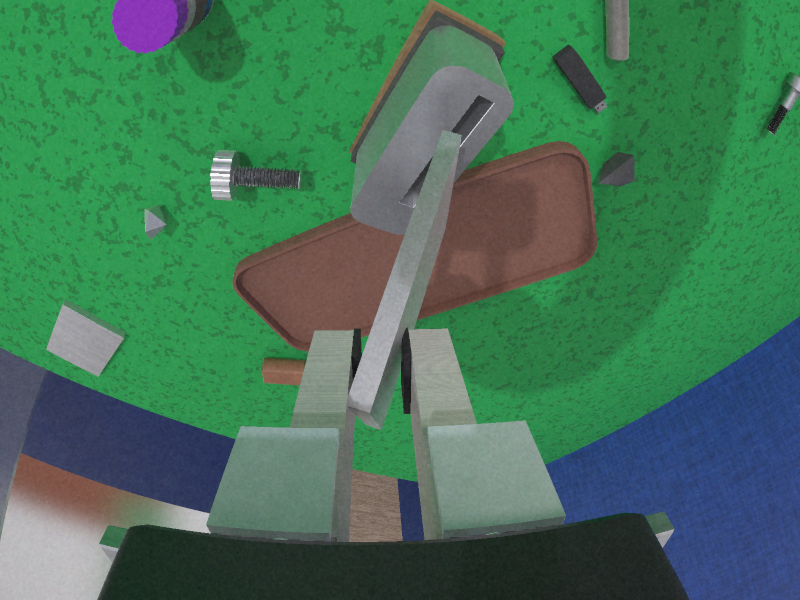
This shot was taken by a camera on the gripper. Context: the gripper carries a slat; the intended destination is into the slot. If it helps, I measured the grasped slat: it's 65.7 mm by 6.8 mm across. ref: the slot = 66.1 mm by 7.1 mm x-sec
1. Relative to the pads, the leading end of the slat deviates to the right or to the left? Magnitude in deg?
right, 19 degrees
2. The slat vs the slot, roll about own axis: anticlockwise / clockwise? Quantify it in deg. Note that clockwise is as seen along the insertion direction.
anticlockwise, 25 degrees
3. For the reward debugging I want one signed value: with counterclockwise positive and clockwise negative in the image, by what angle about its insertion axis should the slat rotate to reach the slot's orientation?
-25°
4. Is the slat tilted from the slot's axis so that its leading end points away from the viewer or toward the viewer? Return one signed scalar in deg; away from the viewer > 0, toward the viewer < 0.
-9
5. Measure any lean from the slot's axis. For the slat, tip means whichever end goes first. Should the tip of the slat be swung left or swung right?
It should be swung left.
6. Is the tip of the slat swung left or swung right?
It's swung right.
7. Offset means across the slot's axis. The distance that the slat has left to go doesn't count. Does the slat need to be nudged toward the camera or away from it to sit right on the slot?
Toward it
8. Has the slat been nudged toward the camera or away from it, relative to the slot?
Away from it
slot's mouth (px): (442, 156)
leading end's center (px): (444, 186)
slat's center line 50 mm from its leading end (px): (408, 294)
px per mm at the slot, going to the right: 2.4
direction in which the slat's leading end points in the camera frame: [0.29, -0.89, 0.34]
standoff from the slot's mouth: 13 mm
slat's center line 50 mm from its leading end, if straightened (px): (453, 286)
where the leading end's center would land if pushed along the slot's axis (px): (442, 166)
